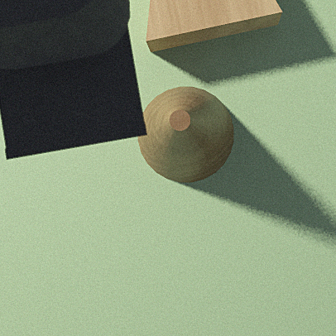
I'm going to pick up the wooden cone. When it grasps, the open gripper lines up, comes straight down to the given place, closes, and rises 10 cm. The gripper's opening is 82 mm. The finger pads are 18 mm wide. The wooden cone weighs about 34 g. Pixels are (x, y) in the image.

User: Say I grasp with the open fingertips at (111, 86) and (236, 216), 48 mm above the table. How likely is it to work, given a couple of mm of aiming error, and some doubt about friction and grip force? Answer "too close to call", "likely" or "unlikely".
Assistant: too close to call
